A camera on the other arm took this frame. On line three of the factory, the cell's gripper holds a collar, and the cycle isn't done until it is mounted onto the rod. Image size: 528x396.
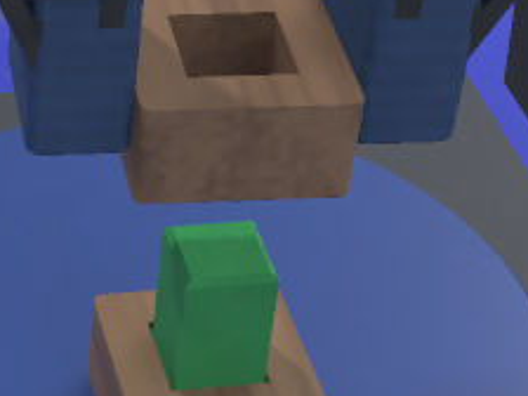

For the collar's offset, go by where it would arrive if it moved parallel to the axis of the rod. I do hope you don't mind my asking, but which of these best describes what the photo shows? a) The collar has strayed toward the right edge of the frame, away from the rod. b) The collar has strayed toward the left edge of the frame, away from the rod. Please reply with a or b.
b
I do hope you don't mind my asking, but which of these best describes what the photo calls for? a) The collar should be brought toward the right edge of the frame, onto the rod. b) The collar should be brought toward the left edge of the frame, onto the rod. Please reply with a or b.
a
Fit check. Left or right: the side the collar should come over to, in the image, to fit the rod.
Right
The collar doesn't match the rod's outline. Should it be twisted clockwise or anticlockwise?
anticlockwise
